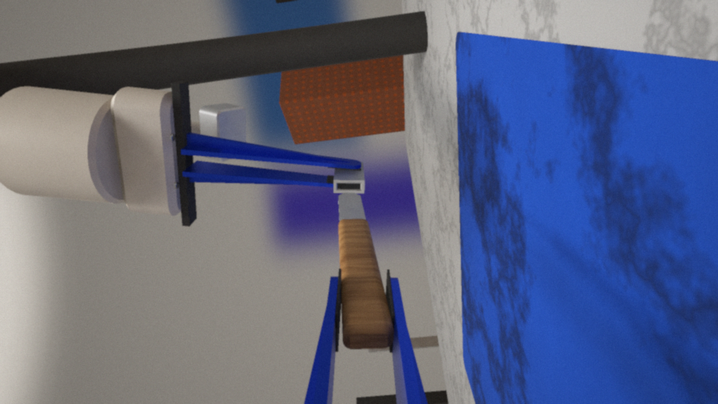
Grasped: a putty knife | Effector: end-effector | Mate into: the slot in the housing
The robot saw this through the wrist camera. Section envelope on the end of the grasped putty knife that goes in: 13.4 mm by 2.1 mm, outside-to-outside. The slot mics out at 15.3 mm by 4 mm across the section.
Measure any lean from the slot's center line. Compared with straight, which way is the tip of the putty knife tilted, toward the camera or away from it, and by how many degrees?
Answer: Away from the camera, 5°
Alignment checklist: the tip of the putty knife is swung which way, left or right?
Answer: left
